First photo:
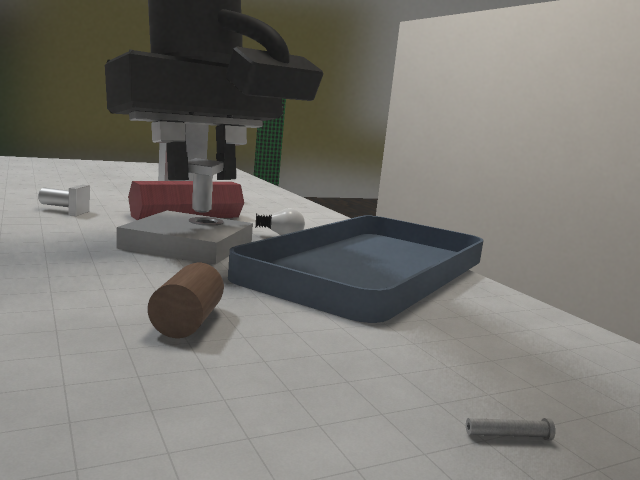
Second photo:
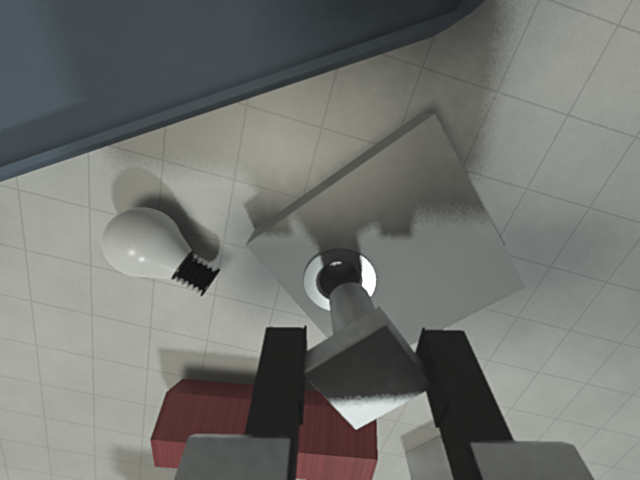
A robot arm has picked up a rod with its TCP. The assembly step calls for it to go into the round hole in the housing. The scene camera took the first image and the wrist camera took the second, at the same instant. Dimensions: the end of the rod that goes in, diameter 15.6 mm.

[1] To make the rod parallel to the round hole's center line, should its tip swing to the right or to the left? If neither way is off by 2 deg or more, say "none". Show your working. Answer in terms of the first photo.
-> Tip at (201, 210)
30 mm back along its center line: (203, 174)
If it were straight, that would be at (203, 174)
The difference has a component of 0.8 px to the left
At about 1.26 px/mm, that's 0.8 / 1.26 = 0.6 mm
Its back end leans asin(0.6 / 30) = 1° that way, so its tip points to the right
=> none

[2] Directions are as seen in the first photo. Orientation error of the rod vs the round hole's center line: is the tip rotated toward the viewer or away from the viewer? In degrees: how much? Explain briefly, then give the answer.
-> If it were straight, the rod would be seen about 79° from end-on
It's seen about 74° from end-on
Its back end leans 79 - 74 = 5° toward the viewer, so its tip points away from the viewer
=> away, 5 deg

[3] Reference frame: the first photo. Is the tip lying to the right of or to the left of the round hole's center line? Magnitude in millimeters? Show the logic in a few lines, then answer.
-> Tip at (201, 210), round hole at (206, 220)
Gap along the axis ≈ 8.1 mm
Pushed straight in, it lands at (201, 220)
Its miss has a component of 5.0 px to the left
Scale that way ≈ 1.23 px/mm
Offset = 5.0 / 1.23 = 4.1 mm
=> left, 4.1 mm
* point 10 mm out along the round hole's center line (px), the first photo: (207, 208)
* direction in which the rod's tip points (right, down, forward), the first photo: [-0.09, 0.95, 0.30]
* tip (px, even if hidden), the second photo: (349, 298)
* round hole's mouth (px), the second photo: (339, 281)
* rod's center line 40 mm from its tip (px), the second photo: (369, 379)
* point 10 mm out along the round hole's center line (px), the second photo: (340, 295)
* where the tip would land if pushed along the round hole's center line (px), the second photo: (347, 286)
